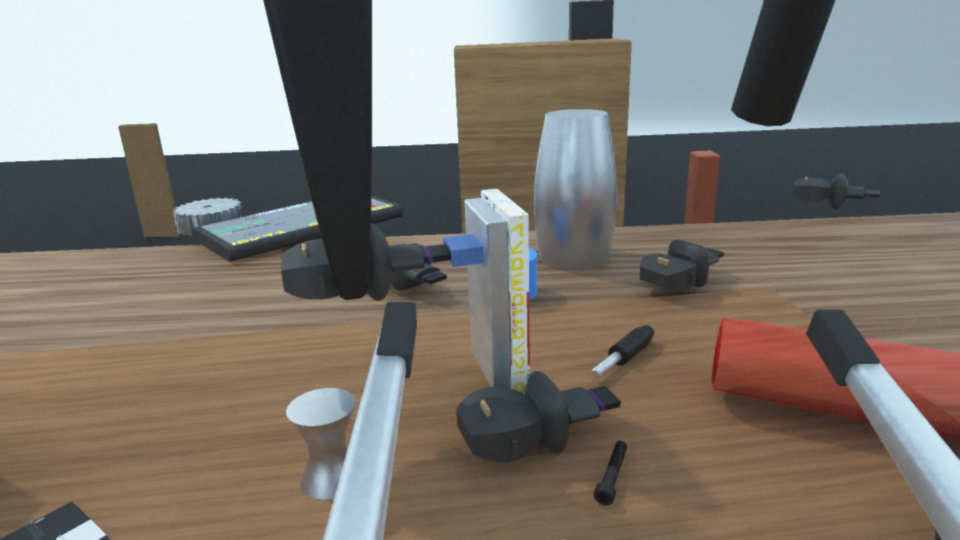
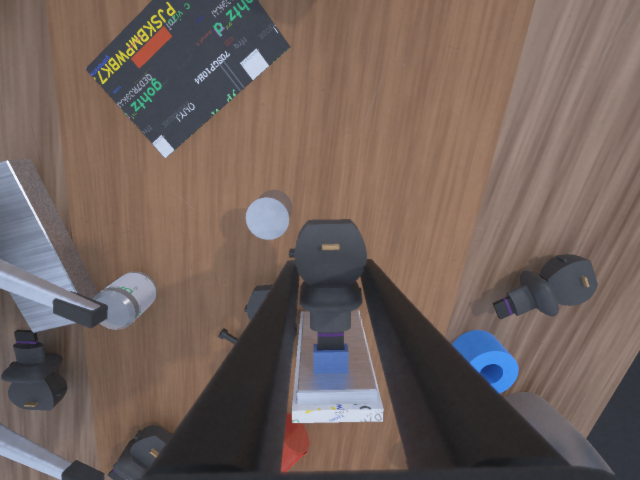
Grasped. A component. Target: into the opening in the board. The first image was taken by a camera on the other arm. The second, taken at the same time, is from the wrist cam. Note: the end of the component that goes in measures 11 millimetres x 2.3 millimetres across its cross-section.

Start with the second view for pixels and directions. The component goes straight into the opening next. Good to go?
Yes. It's lined up and straight, so slide it straight in.
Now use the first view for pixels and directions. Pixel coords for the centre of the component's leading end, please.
(447, 252)
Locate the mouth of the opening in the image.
(447, 251)
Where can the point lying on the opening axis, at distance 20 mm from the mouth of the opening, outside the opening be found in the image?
(390, 259)
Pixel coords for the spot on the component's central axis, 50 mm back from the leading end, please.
(298, 270)
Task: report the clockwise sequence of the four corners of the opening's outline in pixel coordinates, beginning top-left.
(444, 242), (451, 253), (451, 261), (444, 250)
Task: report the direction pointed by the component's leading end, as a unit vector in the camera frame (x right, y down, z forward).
[0.97, -0.13, 0.22]
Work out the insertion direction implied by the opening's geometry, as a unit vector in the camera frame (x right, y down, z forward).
[0.97, -0.13, 0.22]
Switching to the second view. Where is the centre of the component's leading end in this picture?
(330, 347)
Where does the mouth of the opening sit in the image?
(330, 347)
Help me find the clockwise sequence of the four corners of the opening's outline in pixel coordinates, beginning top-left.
(316, 345), (344, 345), (344, 349), (316, 350)
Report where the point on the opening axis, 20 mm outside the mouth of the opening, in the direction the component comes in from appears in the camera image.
(330, 305)
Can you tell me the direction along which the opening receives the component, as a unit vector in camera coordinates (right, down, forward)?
[0.02, 0.95, 0.30]
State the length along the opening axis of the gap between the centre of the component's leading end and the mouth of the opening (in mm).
0.2 mm
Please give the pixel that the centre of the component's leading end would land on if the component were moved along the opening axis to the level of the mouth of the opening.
(330, 347)
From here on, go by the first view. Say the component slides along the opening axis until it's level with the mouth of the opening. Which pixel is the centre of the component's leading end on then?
(447, 251)
